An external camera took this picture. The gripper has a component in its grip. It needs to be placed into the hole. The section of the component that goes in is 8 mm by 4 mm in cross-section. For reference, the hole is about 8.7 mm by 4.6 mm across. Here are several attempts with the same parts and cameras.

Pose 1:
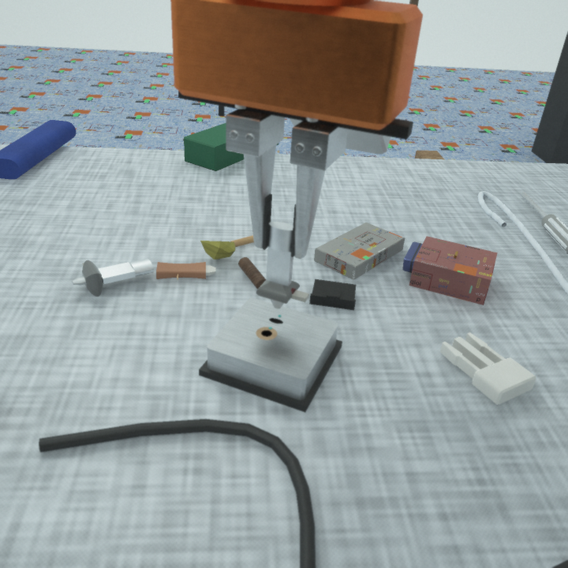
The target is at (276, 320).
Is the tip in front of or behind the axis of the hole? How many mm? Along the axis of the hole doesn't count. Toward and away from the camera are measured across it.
0.0 mm
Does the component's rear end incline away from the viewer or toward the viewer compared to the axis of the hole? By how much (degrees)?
0°

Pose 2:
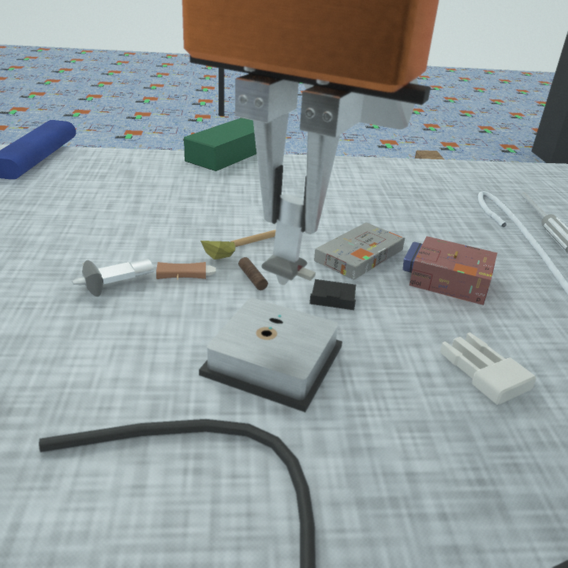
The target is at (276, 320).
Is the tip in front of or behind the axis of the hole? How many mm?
0.6 mm in front
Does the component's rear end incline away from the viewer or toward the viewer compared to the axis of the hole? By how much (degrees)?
3° toward

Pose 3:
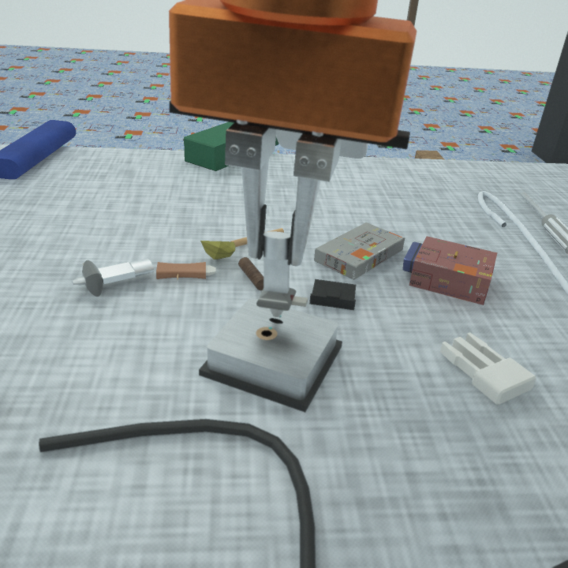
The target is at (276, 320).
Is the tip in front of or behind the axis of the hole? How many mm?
0.0 mm
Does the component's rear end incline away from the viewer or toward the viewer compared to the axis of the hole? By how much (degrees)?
1° away

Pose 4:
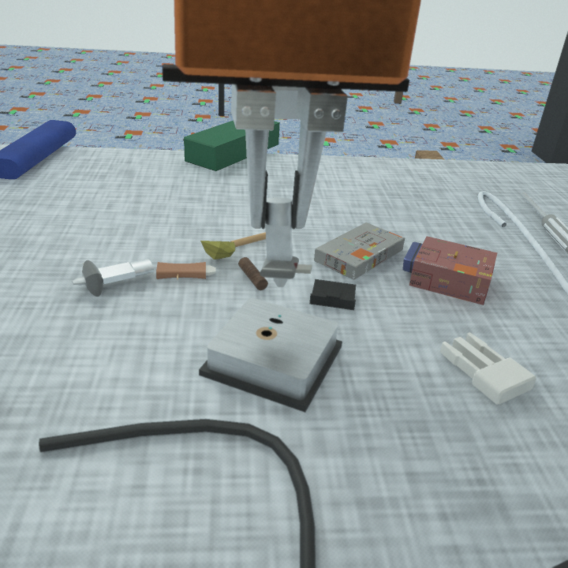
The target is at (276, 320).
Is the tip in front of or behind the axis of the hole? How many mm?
3.4 mm behind
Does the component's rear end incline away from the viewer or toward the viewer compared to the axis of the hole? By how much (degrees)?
2° away

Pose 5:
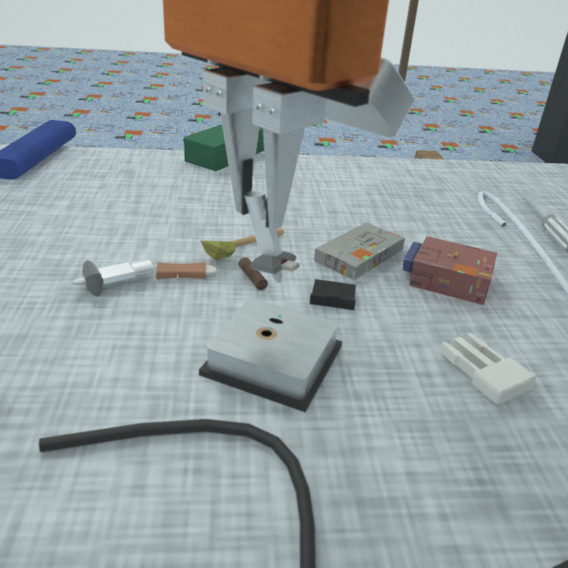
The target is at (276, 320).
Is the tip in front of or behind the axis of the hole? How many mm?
0.0 mm
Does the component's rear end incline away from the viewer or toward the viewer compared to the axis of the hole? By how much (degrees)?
5° away

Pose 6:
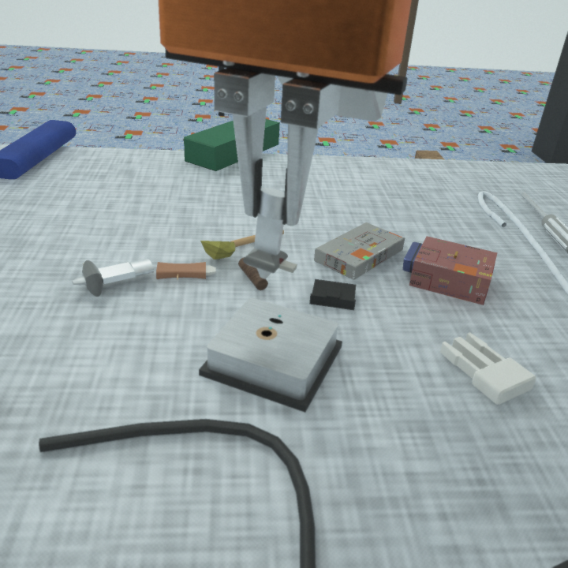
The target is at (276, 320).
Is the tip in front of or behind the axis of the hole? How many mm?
2.8 mm behind
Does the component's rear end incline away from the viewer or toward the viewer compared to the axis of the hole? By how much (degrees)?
2° toward

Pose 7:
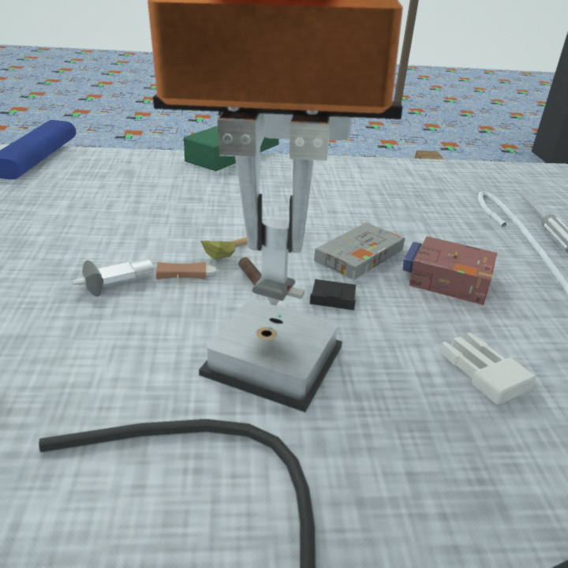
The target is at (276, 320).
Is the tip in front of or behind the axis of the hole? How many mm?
0.9 mm behind
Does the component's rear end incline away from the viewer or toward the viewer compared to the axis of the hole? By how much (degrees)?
3° toward

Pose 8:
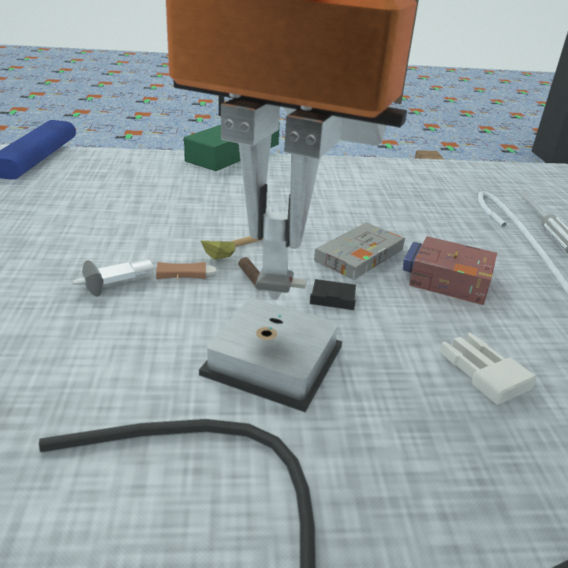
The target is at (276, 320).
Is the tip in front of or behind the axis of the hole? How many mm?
3.0 mm behind
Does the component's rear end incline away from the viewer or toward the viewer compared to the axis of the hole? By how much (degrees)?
0°
